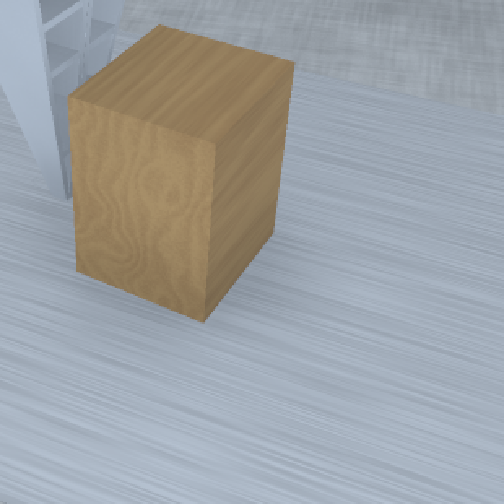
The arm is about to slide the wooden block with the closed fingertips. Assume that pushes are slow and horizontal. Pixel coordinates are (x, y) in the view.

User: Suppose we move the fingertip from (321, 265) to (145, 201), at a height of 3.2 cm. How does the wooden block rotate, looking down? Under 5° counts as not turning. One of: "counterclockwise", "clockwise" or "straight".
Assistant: clockwise
